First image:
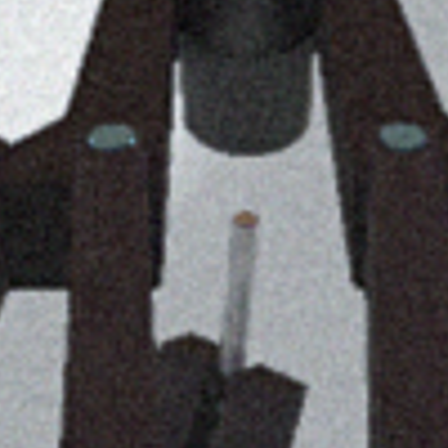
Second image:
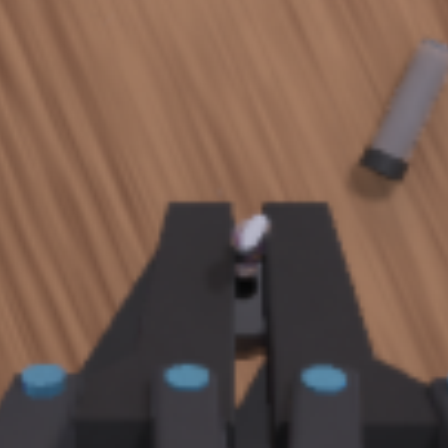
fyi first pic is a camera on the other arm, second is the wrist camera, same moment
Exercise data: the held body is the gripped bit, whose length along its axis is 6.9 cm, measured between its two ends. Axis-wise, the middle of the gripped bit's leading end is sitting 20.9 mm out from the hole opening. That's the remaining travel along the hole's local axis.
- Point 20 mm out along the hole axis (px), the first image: (246, 212)
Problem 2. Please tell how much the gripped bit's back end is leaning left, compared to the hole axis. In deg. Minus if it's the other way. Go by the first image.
4
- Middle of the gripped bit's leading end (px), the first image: (245, 217)
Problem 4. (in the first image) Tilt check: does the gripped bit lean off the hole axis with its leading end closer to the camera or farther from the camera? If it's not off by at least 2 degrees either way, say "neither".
Farther
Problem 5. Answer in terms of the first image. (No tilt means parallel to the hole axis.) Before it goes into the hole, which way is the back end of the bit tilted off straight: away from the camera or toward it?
The back end is tilted 8° toward the camera.
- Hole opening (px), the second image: (242, 285)
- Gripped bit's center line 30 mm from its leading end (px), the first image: (232, 362)
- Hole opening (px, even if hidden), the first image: (246, 115)
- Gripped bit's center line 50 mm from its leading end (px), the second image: (249, 243)
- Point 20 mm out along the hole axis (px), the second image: (244, 263)
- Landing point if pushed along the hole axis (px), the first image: (246, 116)
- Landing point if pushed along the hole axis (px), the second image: (242, 286)
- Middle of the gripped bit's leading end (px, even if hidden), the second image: (244, 263)
